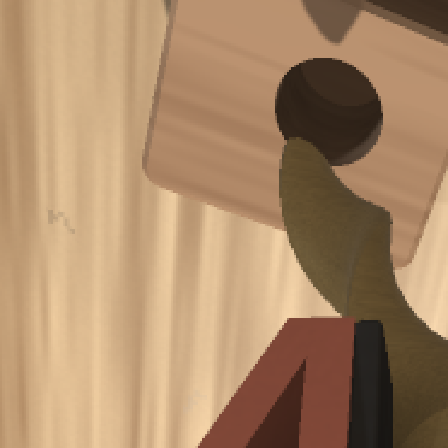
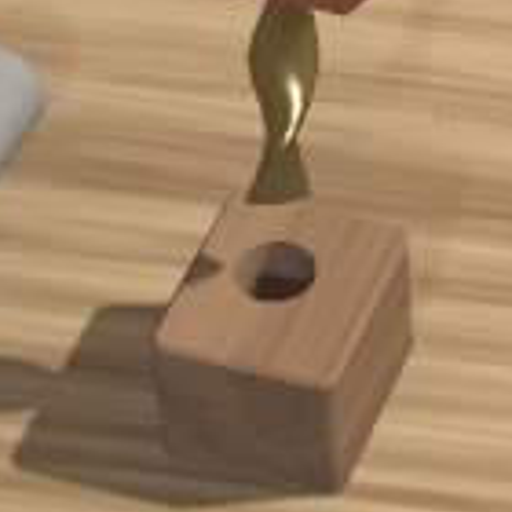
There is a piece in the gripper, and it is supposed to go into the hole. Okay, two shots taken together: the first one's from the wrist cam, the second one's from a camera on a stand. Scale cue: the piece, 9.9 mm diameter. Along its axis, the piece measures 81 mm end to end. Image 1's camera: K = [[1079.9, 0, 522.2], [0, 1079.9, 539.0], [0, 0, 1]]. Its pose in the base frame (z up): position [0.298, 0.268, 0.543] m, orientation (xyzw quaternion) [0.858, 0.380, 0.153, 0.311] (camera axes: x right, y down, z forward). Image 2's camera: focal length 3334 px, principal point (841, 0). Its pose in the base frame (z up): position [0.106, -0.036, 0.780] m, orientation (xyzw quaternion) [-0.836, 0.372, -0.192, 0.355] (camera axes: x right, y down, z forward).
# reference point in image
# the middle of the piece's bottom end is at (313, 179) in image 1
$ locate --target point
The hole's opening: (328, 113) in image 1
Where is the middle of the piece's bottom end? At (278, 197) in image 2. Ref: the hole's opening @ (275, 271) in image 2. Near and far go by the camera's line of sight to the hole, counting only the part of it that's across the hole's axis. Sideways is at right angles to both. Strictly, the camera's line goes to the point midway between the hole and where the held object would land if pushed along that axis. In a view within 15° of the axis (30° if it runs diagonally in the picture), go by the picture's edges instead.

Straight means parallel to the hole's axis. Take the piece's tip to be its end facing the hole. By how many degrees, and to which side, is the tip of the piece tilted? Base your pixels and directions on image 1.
20° to the left
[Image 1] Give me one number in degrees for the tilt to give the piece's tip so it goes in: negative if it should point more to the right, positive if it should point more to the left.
-20°
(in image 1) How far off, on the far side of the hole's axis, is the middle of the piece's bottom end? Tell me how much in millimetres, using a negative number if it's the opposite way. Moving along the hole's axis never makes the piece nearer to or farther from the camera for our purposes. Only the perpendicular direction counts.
+1
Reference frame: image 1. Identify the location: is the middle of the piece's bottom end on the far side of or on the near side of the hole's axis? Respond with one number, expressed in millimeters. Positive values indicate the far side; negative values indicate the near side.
+1
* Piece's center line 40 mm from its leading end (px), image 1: (436, 413)
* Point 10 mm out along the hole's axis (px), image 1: (318, 146)
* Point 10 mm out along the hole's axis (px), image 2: (271, 223)
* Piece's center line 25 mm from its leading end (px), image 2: (284, 35)
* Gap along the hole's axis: 15 mm
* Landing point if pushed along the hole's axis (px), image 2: (284, 270)
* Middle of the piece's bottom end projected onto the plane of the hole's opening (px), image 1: (330, 125)
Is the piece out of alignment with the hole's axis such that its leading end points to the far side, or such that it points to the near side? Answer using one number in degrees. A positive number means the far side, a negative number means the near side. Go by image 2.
-20
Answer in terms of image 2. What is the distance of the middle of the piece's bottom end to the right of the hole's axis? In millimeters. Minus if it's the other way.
+1
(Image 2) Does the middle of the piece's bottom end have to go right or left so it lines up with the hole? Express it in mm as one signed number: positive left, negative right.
+1
